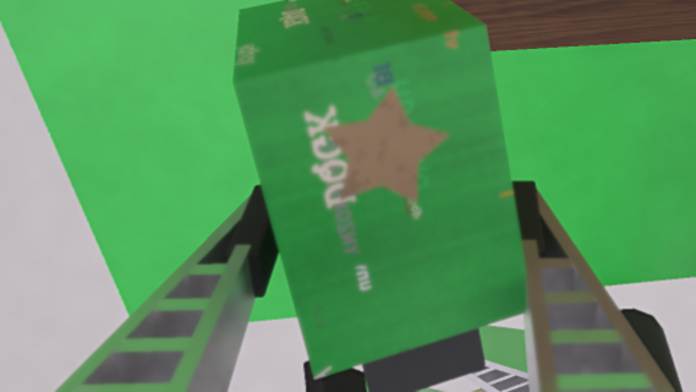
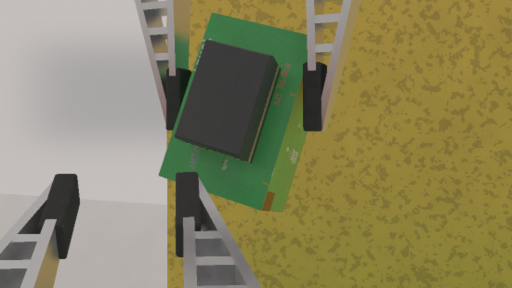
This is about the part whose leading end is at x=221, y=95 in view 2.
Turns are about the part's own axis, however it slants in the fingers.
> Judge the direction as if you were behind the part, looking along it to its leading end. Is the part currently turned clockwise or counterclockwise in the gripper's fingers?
Counterclockwise

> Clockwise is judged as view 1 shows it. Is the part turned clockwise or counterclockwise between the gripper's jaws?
Counterclockwise
